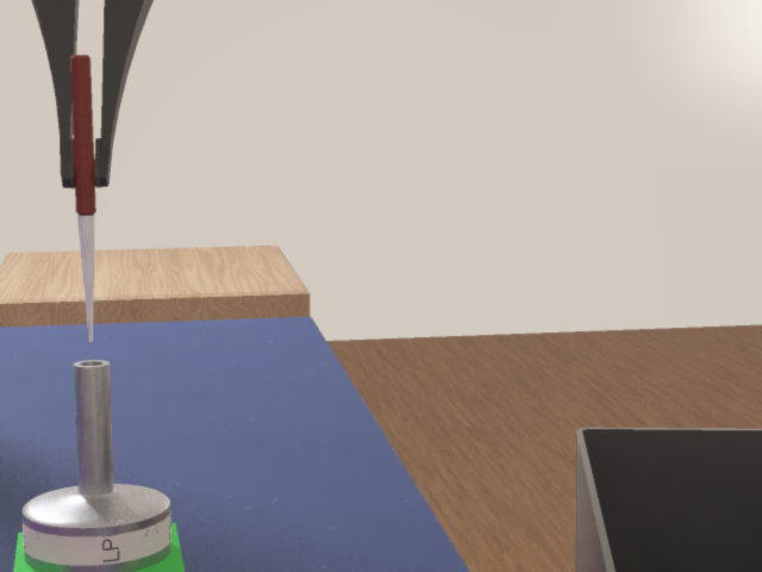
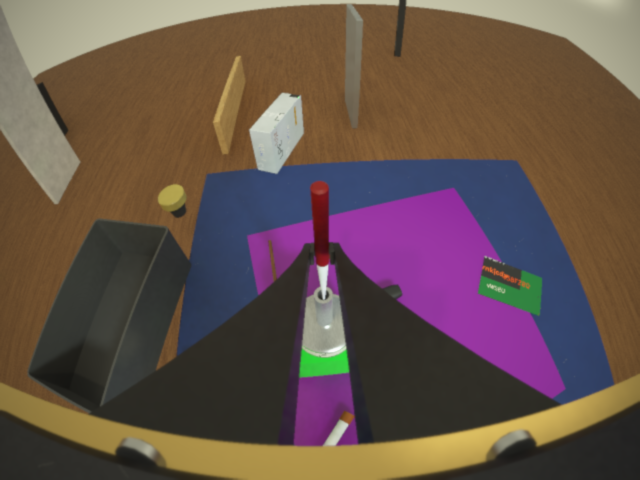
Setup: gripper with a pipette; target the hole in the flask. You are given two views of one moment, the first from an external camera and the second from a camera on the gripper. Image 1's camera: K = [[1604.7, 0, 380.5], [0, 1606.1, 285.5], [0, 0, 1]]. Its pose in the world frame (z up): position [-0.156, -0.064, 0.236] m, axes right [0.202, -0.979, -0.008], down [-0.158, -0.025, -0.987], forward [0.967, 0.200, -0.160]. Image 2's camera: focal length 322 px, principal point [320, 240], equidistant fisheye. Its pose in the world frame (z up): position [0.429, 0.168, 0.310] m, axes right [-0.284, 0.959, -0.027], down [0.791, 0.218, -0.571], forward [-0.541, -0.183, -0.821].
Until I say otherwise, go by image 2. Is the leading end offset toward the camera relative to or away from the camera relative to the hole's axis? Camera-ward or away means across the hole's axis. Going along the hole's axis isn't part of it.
toward
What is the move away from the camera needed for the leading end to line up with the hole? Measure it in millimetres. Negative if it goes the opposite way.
5.7
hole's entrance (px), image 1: [91, 363]
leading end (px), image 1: [90, 341]
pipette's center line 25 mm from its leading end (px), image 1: [88, 269]
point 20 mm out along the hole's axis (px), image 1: [89, 305]
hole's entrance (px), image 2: [323, 294]
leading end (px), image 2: [323, 298]
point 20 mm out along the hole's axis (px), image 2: [322, 280]
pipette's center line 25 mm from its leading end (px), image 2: [323, 279]
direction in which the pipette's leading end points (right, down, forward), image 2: [0.03, 0.57, 0.82]
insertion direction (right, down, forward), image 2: [0.03, 0.57, 0.82]
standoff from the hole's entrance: 6.6 mm
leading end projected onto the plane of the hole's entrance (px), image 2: [324, 302]
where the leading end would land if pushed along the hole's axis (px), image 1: [91, 360]
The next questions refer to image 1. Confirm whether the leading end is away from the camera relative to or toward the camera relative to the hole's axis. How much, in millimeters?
5.7 mm away
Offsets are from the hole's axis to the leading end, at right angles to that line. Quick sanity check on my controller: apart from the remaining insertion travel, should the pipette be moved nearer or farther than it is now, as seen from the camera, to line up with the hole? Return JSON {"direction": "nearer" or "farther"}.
{"direction": "nearer"}
